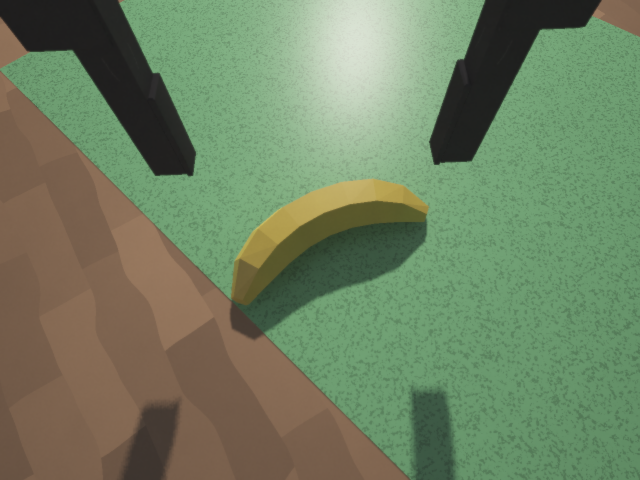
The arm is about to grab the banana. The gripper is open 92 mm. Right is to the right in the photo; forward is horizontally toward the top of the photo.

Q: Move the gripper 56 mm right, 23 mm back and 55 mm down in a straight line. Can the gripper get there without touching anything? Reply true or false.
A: false
